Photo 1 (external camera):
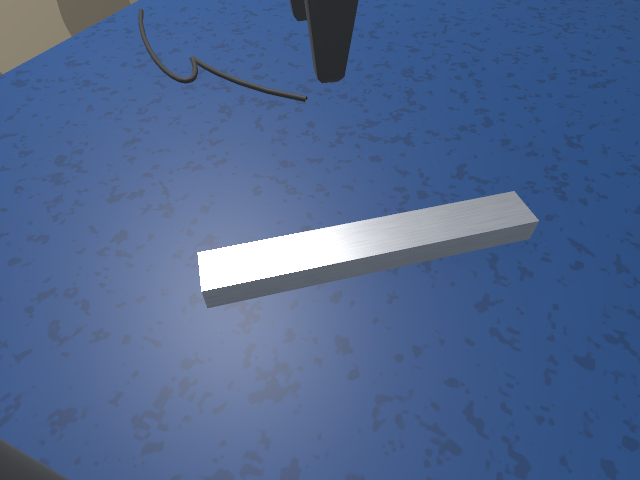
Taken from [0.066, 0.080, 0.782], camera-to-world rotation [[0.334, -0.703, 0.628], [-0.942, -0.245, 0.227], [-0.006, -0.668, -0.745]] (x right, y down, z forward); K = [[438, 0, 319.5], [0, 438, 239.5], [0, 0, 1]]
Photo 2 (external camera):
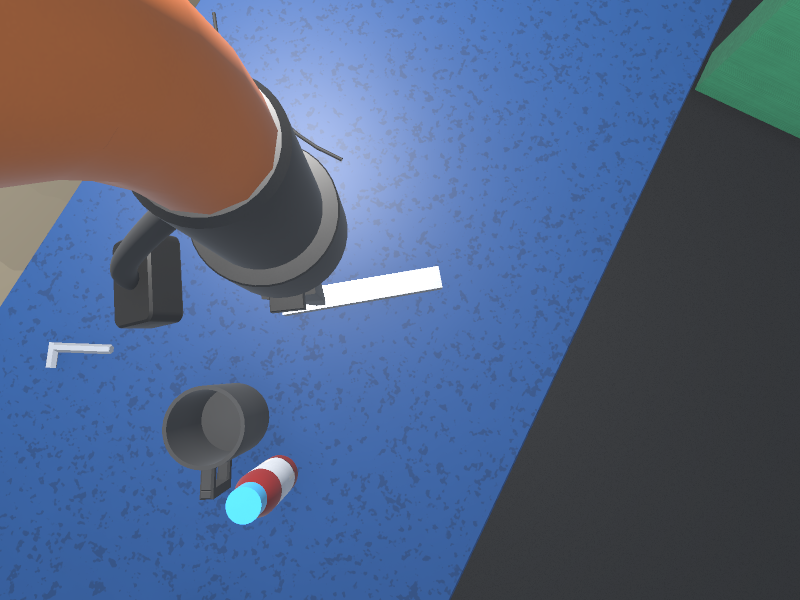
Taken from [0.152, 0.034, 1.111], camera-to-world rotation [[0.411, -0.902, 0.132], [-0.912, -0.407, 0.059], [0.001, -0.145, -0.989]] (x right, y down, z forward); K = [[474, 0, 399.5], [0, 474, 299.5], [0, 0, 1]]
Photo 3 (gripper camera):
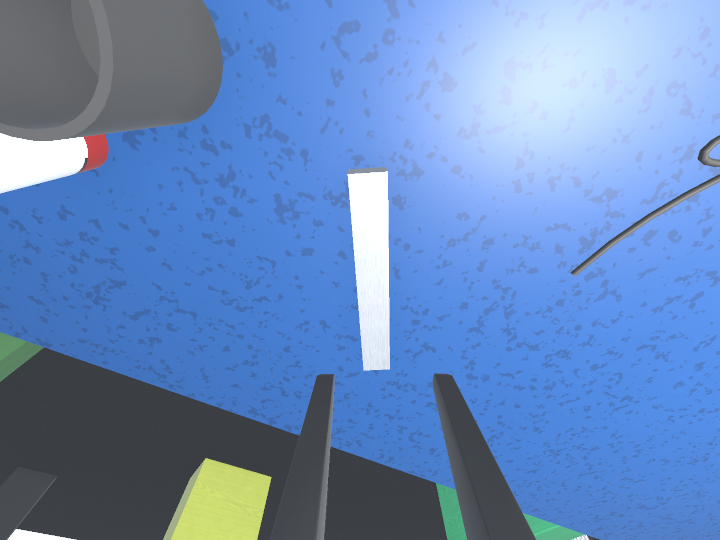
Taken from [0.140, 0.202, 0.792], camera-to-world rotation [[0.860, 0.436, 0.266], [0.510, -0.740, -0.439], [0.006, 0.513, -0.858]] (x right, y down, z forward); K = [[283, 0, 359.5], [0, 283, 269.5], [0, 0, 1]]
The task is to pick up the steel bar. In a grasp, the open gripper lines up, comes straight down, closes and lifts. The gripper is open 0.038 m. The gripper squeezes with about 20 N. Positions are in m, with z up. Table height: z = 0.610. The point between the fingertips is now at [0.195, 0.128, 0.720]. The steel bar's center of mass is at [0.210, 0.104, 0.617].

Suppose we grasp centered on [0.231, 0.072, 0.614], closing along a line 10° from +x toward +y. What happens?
It swings in the fingers, since they grip too far from its center of mass.
